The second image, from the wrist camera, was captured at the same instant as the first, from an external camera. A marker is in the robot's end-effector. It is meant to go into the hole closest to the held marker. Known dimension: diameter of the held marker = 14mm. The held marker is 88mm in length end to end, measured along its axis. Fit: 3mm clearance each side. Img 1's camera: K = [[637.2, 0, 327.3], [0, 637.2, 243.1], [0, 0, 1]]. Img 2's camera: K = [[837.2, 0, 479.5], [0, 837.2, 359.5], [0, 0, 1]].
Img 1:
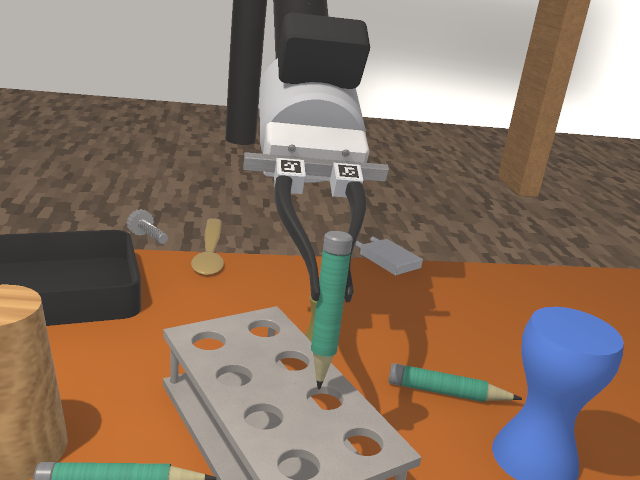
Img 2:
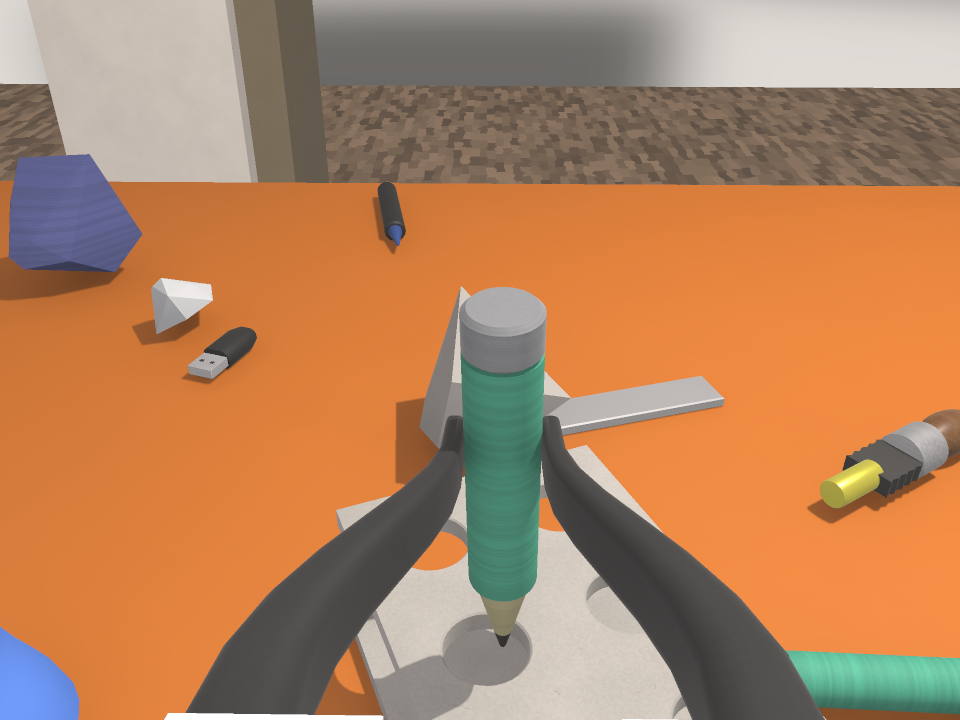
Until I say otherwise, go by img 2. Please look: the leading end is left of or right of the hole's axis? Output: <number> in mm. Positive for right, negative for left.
3.7
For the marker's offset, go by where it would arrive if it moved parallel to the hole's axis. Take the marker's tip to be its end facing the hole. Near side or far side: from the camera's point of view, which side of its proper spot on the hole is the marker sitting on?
Near side
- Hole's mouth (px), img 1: (325, 397)
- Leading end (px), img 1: (318, 388)
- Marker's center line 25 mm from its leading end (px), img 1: (324, 348)
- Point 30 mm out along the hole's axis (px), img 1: (331, 350)
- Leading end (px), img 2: (502, 644)
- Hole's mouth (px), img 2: (486, 647)
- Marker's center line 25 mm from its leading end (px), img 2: (502, 569)
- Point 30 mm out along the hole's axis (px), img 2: (487, 548)
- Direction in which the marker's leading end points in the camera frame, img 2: [0.02, 0.81, 0.59]
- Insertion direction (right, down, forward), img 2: [0.00, 0.86, 0.51]
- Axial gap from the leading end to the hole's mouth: 3.7 mm
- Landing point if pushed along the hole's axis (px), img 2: (502, 655)
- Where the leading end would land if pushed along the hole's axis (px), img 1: (318, 394)
